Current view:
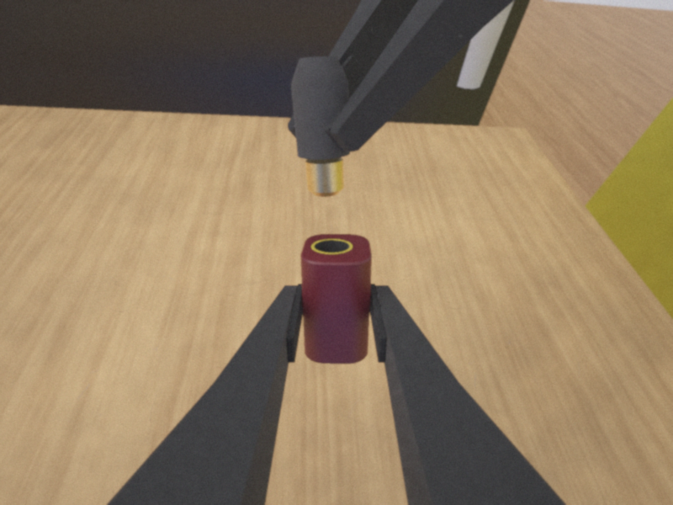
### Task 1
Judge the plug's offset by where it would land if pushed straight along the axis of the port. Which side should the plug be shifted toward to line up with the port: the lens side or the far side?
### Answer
the lens side
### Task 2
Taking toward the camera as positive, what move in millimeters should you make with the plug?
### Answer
2.4 mm
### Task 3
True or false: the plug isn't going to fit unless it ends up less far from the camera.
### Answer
True
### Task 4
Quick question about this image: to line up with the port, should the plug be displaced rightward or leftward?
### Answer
It should be displaced rightward.
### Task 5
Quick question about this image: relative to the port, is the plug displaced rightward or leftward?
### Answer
It's displaced leftward.
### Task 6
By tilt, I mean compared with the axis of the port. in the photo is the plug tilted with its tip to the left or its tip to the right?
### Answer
right
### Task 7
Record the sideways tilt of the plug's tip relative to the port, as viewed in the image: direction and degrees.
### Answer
Right, 3°
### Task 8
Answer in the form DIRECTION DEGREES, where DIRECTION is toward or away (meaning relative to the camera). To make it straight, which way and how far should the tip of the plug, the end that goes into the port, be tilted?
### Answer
toward 3
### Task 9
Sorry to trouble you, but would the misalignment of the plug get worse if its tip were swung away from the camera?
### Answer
Yes
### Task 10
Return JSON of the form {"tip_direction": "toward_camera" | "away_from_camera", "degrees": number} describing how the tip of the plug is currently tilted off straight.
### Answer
{"tip_direction": "away_from_camera", "degrees": 3}
